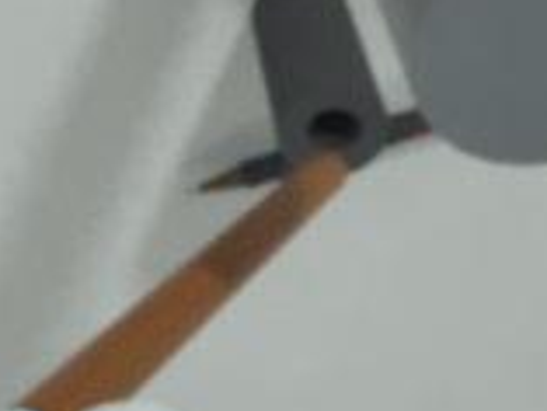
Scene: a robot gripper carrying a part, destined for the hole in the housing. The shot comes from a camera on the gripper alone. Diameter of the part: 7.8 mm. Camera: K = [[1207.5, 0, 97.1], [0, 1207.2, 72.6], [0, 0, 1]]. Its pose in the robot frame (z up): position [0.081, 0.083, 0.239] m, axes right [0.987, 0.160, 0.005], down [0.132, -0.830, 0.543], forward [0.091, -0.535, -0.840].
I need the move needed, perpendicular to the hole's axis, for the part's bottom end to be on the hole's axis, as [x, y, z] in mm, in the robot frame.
[1.1, -2.5, 0.0]
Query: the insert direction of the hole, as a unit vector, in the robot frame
[0.00, 0.00, -1.00]
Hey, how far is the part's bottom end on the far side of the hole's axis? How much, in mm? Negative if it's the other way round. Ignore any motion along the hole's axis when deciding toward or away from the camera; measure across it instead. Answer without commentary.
-2.7
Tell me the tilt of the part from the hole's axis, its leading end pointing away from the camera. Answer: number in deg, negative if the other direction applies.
29
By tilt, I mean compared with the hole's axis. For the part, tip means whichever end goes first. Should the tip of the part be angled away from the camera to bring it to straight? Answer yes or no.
no
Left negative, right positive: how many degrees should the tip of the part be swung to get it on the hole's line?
-17°
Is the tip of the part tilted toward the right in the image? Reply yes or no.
yes
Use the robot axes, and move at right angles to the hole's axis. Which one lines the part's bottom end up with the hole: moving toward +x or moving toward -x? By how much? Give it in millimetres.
+x, 1.1 mm
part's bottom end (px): [342, 158]
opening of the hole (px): [333, 132]
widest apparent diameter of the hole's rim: 53 px
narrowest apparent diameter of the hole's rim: 42 px
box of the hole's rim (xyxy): [307, 111, 359, 154]
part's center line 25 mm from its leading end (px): [306, 191]
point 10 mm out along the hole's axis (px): [342, 163]
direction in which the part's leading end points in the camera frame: [0.43, -0.16, 0.89]
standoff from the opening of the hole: 11.8 mm
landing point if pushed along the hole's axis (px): [331, 122]
